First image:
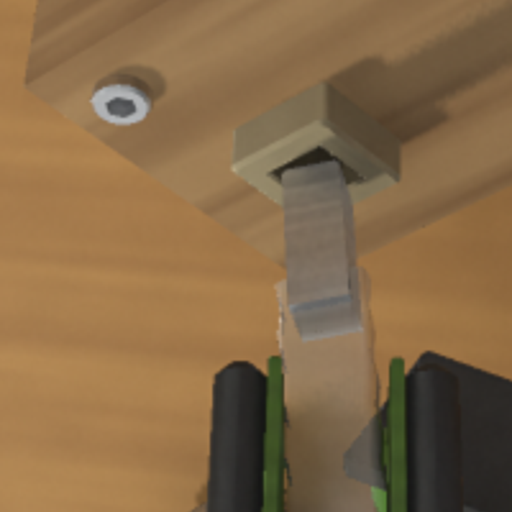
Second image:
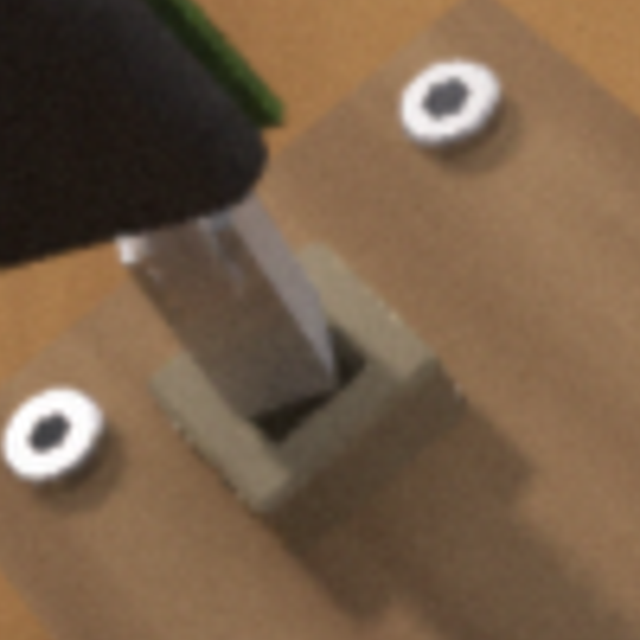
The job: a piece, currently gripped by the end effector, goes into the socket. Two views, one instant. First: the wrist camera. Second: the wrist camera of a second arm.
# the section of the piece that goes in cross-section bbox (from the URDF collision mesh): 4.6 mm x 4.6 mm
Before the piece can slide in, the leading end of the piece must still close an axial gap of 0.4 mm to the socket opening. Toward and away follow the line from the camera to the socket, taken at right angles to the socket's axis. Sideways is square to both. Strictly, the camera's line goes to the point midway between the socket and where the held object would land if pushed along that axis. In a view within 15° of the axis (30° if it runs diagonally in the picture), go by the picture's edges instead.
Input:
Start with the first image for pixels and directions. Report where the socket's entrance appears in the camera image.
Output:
(316, 177)
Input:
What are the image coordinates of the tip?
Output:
(316, 180)
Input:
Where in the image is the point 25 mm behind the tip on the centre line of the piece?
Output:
(335, 460)
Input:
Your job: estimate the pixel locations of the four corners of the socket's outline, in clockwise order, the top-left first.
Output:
(269, 174), (320, 147), (362, 180), (312, 205)
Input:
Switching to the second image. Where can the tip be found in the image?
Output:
(284, 364)
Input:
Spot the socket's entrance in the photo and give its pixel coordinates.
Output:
(286, 368)
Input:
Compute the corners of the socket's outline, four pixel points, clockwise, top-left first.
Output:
(208, 374), (301, 296), (367, 362), (272, 444)
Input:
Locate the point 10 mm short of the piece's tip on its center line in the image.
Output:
(199, 240)
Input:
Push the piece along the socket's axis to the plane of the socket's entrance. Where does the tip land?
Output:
(287, 369)
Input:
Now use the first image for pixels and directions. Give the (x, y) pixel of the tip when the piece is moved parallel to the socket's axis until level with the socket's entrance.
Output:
(316, 177)
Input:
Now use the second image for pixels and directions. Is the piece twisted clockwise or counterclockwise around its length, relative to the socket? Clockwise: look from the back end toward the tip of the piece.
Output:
Clockwise
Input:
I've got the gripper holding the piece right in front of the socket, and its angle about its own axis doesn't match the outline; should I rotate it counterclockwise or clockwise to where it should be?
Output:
Rotate it 26.4° counterclockwise.
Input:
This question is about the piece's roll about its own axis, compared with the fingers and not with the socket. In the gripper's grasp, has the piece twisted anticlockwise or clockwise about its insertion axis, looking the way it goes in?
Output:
Anticlockwise
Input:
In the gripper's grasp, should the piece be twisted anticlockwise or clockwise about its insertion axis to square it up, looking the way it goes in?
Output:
Clockwise
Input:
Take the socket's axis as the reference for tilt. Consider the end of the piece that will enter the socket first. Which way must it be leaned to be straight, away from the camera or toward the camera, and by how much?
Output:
Toward the camera, 4.8°
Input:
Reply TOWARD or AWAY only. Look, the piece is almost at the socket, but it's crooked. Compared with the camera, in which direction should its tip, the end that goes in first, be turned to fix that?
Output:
TOWARD
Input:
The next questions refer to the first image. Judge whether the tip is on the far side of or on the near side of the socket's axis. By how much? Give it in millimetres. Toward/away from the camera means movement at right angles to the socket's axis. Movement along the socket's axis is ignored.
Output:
0.0 mm
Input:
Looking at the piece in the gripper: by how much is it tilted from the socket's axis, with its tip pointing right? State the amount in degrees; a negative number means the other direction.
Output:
-3.5
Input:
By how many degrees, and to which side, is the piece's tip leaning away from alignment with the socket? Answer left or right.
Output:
3.5 degrees, left
